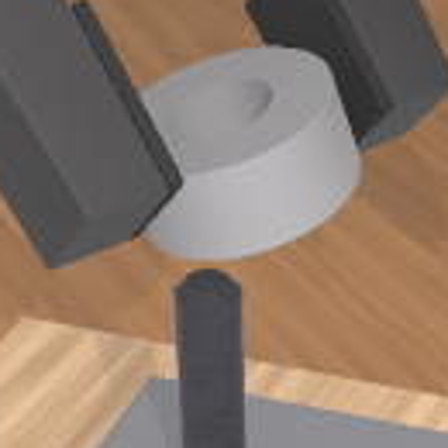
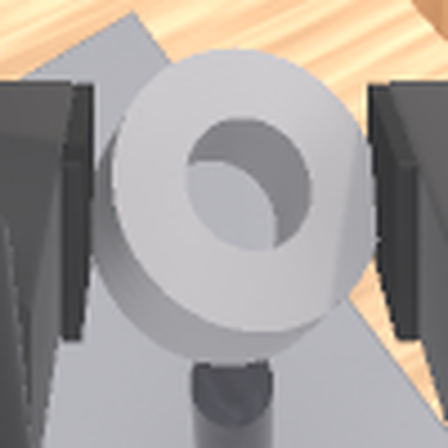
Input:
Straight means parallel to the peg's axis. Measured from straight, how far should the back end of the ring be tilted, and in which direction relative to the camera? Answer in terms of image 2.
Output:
8.0°, away from the camera
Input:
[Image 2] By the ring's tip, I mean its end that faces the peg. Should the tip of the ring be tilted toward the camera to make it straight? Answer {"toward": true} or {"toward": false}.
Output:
{"toward": true}
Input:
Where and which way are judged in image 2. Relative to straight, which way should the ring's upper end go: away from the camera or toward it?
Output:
Its upper end should go away from the camera.
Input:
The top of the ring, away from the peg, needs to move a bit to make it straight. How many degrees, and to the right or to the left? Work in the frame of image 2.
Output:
15.7° to the left
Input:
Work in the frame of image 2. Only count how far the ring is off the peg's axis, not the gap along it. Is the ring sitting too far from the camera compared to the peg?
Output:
Yes
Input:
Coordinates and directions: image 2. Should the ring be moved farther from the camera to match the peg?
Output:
No
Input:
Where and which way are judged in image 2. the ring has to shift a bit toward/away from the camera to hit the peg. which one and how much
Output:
toward, 7.2 mm
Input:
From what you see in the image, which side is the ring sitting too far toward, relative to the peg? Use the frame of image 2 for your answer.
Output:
The left
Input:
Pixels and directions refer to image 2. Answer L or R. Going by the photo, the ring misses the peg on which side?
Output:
L
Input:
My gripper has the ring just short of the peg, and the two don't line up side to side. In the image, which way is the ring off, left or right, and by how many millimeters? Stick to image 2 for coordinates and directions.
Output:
Left, 0.9 mm
